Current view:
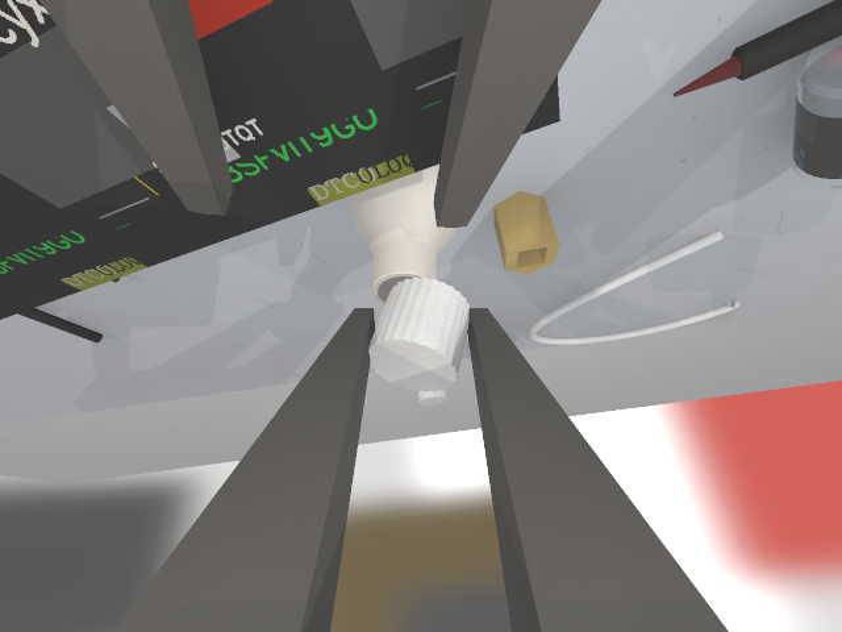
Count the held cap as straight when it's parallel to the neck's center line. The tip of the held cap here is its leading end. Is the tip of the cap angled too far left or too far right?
Too far right
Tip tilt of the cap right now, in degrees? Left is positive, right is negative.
-14°
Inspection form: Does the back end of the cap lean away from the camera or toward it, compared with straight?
The back end leans 6° toward the camera.
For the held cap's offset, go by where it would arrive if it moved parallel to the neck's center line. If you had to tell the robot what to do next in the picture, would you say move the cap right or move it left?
I'd say move it left.
